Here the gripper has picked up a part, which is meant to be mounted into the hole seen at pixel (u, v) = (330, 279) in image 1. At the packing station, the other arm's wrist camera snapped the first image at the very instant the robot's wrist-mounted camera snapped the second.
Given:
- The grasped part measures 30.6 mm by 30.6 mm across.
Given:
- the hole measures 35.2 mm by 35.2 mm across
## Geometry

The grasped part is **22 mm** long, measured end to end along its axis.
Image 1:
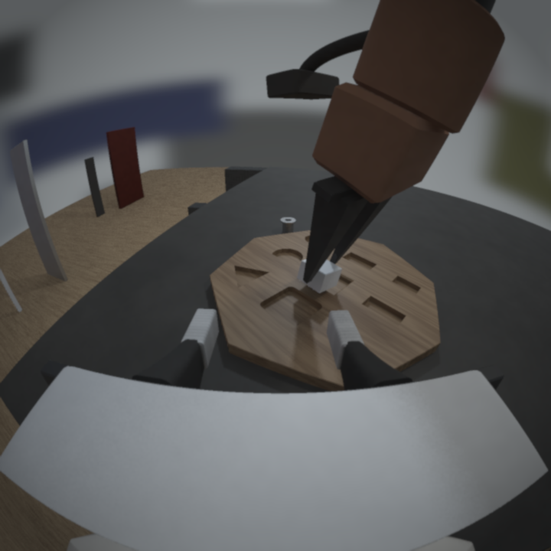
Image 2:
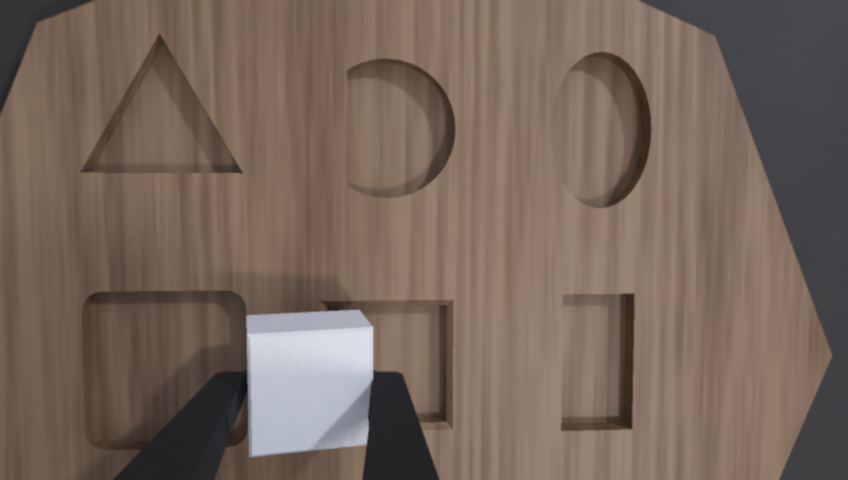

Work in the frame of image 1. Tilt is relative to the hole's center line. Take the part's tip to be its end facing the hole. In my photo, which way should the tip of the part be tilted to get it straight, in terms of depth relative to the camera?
Away from the camera
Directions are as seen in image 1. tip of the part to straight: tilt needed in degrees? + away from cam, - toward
+8°
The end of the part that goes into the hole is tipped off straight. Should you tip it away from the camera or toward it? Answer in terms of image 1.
away
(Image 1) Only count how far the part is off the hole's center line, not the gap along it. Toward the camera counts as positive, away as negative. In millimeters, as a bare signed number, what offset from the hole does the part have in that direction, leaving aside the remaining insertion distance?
18.1
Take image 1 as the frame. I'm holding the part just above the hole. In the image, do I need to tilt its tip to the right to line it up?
Yes
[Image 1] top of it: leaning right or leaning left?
right
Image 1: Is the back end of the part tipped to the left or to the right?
right
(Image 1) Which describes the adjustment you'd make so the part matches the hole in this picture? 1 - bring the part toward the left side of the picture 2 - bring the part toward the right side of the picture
2
